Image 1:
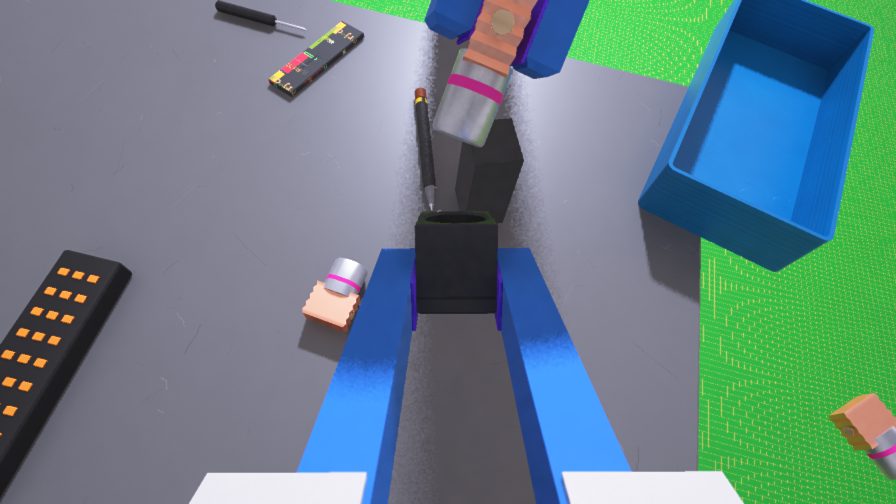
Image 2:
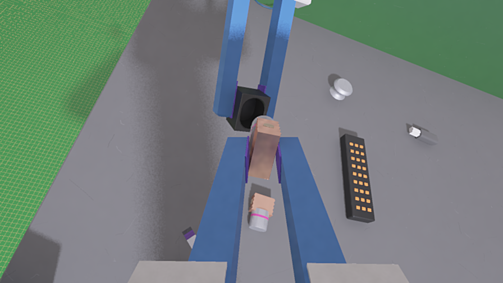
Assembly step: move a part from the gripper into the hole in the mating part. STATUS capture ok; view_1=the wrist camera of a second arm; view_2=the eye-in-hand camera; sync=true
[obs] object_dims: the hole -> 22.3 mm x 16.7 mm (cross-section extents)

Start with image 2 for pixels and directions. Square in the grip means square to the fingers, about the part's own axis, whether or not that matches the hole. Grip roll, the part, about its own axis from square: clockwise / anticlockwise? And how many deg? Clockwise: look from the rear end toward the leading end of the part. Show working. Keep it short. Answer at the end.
Across its leading end, its midline runs from (251, 128) to (273, 133)
Square in the fingers, that would run from (251, 131) to (274, 131)
So it's rolled about 12° clockwise
Answer: clockwise, 12 degrees
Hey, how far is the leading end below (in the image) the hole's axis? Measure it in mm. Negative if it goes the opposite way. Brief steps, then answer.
Leading end at (262, 131), hole at (252, 114)
Gap along the axis ≈ 21.7 mm
Pushed straight in, it lands at (251, 119)
Its miss has a component of 4.6 px toward the bottom of the picture
Scale that way ≈ 1.36 px/mm
Offset = 4.6 / 1.36 = 3.4 mm
Answer: +3.4
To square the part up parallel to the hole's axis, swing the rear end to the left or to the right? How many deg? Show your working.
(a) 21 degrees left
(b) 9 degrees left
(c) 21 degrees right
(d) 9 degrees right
Leading end at (262, 131)
30 mm back along its center line: (263, 149)
If it were straight, that would be at (283, 152)
The difference has a component of 19.0 px to the left
At about 1.77 px/mm, that's 19.0 / 1.77 = 10.7 mm
Its rear end leans asin(10.7 / 30) = 21° that way, so its leading end points to the right
Answer: c
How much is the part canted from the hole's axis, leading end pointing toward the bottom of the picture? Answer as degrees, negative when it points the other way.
+5
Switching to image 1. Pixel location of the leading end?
(456, 137)
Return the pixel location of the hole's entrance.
(455, 216)
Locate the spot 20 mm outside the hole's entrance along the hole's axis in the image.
(455, 143)
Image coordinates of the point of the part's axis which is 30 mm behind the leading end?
(497, 30)
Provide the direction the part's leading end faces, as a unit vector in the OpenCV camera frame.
[-0.36, 0.91, 0.19]
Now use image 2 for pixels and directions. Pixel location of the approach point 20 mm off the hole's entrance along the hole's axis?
(263, 124)
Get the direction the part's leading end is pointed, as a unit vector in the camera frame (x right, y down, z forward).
[0.03, -0.36, 0.93]
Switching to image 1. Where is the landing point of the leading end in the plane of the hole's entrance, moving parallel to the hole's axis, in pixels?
(456, 215)
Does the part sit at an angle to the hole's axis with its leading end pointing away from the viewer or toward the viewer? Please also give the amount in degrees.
toward, 1 degree
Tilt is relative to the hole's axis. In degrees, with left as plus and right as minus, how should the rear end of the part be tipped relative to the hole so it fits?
+22°
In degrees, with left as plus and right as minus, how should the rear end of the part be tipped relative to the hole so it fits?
+22°
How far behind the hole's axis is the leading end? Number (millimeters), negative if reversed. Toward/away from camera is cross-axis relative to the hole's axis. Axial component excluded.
+3.6
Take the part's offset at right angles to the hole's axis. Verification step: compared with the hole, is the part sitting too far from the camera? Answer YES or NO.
YES
